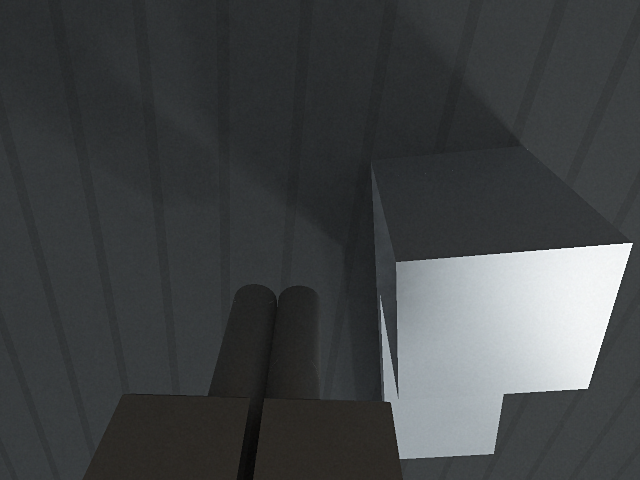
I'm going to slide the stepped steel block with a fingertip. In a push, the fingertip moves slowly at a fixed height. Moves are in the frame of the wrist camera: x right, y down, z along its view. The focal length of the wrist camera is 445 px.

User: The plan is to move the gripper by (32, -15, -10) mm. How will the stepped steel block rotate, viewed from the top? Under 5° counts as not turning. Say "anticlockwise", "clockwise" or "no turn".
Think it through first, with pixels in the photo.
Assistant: The push goes from (278, 309) to (417, 248).
In the photo, it goes mostly right.
The center of mass is at (455, 308). Projected to the push's height, it's at (465, 334).
The push's line passes above the center of mass.
Pushing right, above the center of mass, turns it clockwise.
Answer: clockwise
